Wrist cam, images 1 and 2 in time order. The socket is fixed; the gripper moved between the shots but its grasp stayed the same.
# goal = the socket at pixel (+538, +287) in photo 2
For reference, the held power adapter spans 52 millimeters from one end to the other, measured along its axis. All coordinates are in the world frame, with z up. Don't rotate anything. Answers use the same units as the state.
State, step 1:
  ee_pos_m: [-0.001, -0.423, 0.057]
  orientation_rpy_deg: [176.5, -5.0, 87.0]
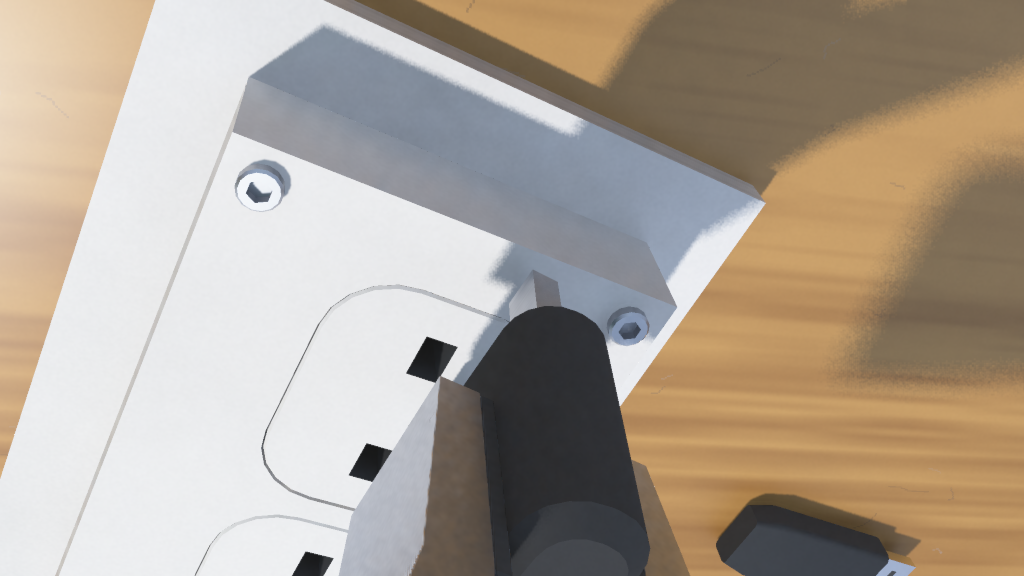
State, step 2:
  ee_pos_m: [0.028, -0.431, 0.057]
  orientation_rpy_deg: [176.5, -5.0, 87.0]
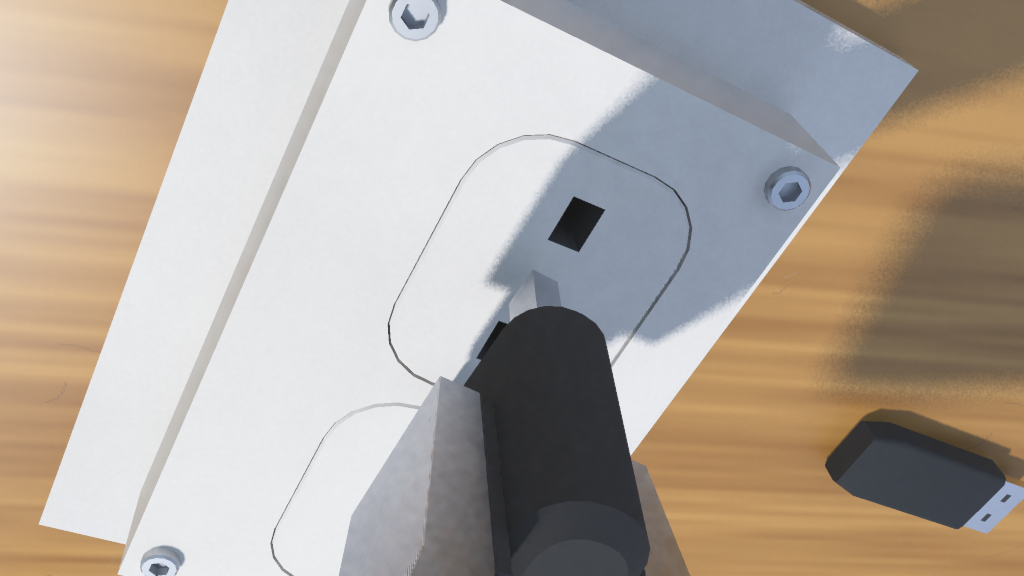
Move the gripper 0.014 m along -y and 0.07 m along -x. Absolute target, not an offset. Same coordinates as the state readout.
[-0.042, -0.445, 0.057]
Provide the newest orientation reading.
[176.5, -5.0, 87.0]
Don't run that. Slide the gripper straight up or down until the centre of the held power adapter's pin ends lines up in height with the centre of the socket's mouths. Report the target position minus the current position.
[0.000, 0.000, -0.003]
